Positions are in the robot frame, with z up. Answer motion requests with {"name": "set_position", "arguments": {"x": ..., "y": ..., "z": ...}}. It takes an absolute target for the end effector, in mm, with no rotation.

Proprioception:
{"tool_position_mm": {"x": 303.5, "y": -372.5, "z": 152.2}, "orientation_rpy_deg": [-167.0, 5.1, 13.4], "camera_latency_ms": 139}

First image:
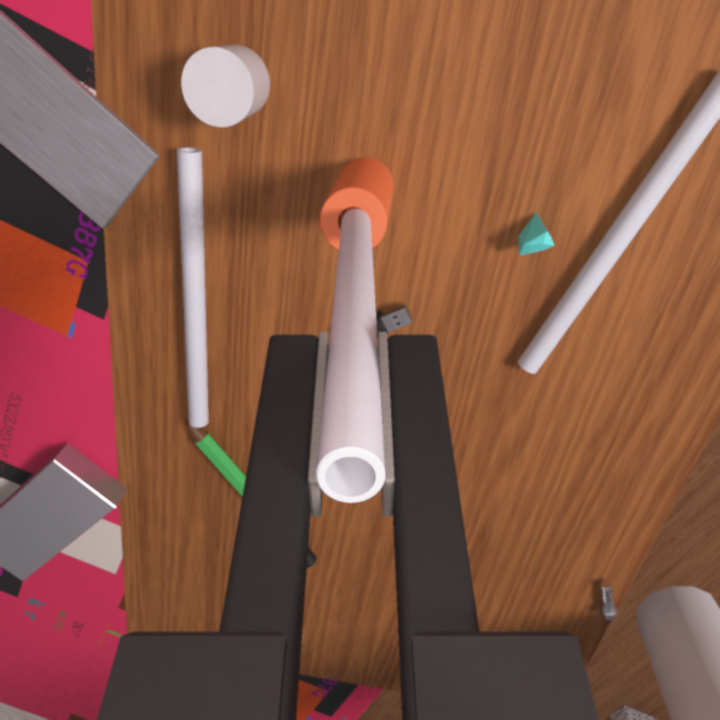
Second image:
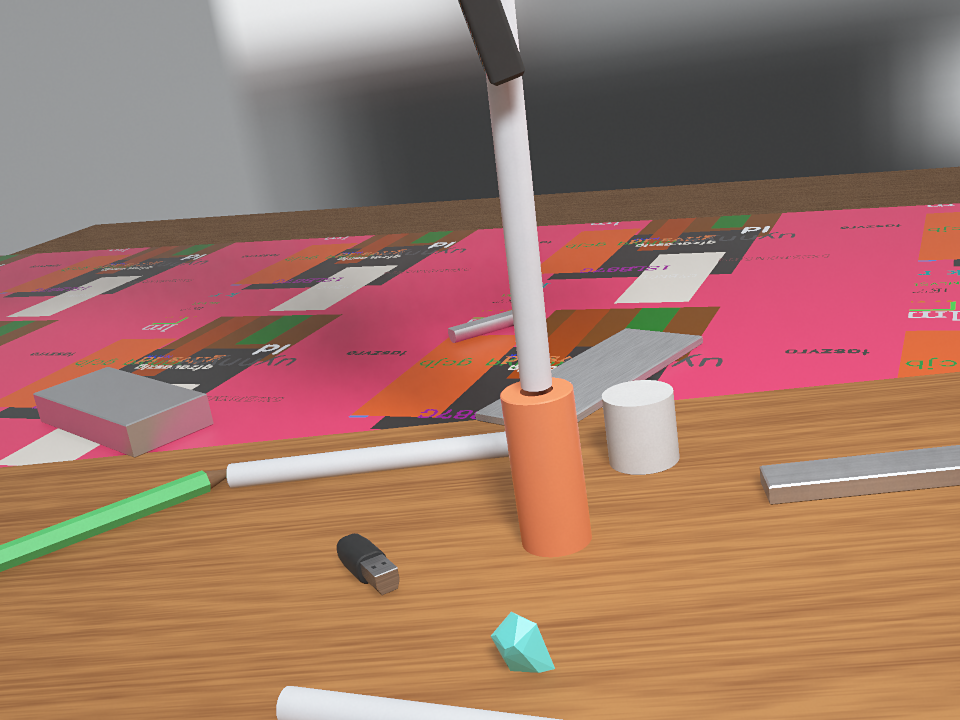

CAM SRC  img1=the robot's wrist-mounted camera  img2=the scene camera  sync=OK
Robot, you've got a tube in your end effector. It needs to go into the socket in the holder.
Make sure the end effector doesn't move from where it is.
{"name": "set_position", "arguments": {"x": 303.5, "y": -372.5, "z": 152.2}}
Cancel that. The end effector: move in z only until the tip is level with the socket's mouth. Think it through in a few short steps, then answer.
Now at {"x": 303.5, "y": -372.5, "z": 152.2}
Move by {"x": 0.0, "y": 0.0, "z": -2.3}
x: 303.5 + 0.0 = 303.5
y: -372.5 + 0.0 = -372.5
z: 152.2 - 2.3 = 149.9
=> {"name": "set_position", "arguments": {"x": 303.5, "y": -372.5, "z": 149.9}}
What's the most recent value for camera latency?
139 ms
